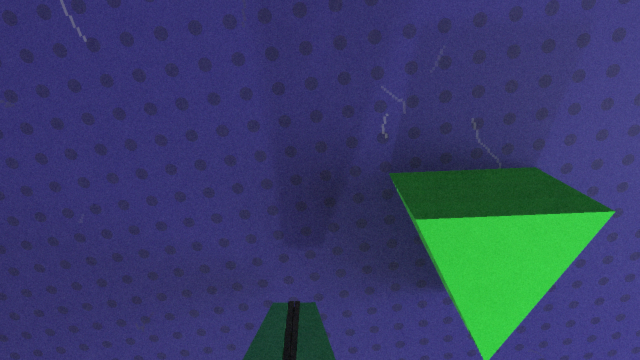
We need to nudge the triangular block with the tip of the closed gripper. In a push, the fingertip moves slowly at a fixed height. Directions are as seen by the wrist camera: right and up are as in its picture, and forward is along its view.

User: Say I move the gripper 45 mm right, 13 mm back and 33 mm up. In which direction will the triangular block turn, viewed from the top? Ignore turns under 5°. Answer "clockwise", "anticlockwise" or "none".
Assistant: clockwise
